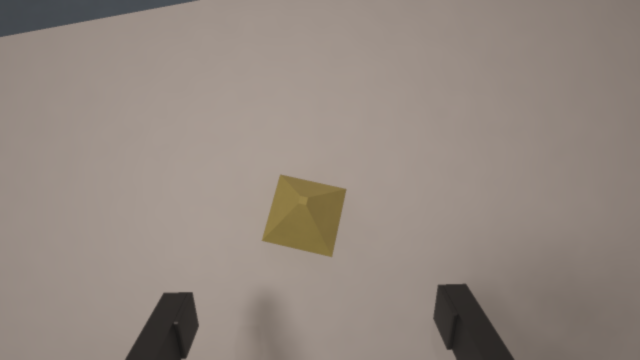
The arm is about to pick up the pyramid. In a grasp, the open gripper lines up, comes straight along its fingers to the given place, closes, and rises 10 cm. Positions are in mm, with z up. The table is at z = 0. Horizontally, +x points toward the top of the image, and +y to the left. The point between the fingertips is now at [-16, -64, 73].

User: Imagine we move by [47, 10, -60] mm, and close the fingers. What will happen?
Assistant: It slips out of the fingers as they lift.
